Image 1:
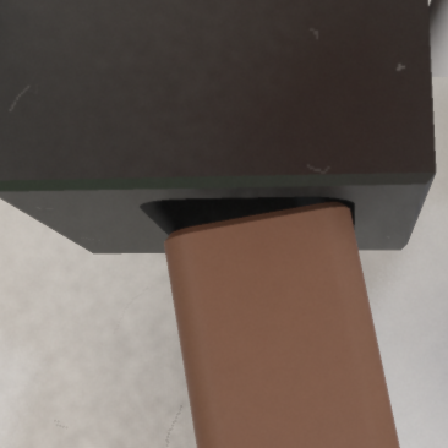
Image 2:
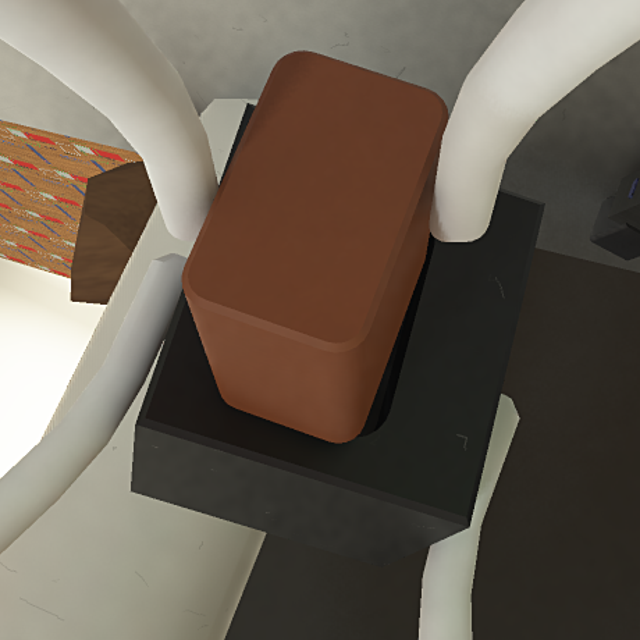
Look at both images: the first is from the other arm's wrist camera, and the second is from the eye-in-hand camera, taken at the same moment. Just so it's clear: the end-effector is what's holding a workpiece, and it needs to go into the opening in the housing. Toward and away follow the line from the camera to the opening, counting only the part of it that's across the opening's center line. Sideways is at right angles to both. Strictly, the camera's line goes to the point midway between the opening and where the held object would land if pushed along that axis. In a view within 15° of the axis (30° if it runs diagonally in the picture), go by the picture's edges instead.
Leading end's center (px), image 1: [255, 239]
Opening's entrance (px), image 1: [256, 224]
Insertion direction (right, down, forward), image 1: [0.00, -0.97, 0.26]
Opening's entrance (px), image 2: [331, 299]
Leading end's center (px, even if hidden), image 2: [325, 317]
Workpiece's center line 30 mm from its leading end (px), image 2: [320, 218]
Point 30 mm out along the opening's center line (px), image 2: [379, 212]
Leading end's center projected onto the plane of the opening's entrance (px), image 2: [322, 322]
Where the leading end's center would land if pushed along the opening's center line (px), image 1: [255, 219]

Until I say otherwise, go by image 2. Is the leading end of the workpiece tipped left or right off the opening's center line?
Right

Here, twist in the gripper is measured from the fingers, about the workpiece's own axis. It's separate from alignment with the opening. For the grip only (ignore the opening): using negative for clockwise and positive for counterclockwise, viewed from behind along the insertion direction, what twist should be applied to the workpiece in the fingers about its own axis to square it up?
20°

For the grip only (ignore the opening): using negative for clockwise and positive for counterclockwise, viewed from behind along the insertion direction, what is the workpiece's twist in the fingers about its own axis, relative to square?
-20°

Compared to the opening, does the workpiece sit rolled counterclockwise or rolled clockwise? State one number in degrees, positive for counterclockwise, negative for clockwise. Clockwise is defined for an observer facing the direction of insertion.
-5

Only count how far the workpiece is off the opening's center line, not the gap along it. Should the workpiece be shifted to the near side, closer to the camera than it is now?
No
